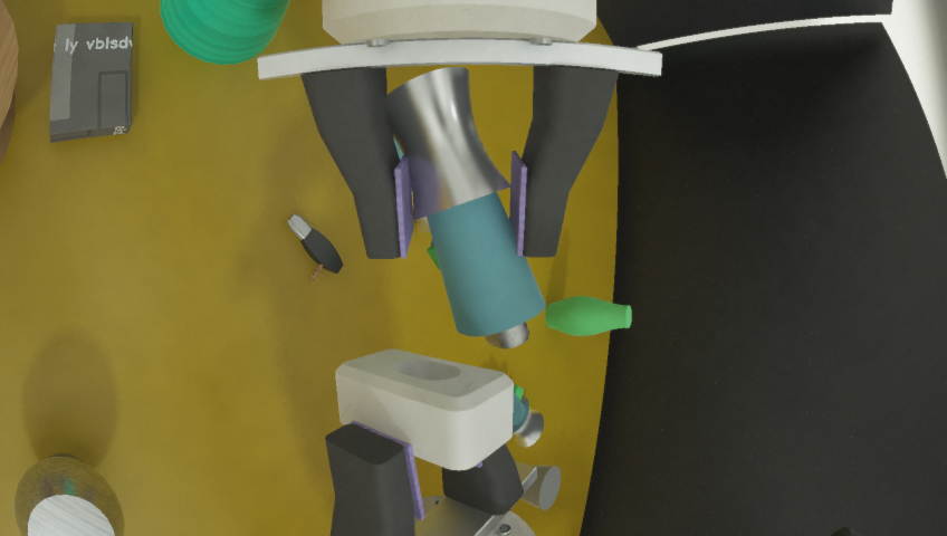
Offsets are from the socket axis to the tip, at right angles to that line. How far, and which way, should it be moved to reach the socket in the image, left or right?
21.5 mm left
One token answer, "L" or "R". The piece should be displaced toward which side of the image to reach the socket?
L
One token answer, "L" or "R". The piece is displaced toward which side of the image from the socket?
R
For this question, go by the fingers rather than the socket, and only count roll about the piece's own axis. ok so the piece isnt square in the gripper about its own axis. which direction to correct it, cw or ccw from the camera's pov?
cw
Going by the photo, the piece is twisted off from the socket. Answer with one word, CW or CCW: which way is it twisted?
CW
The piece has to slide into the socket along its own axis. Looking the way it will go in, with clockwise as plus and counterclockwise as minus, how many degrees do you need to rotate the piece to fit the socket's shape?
-29°
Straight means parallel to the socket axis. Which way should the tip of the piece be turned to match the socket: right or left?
Left
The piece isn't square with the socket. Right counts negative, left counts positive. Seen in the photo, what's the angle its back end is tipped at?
19°
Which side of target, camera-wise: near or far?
Far.
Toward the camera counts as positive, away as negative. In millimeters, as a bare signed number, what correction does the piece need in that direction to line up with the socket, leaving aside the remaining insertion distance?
18.8
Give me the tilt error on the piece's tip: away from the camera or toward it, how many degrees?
Away from the camera, 4°
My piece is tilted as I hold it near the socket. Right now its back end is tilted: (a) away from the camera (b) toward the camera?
b
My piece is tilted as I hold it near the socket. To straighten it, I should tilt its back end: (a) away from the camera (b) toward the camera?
a
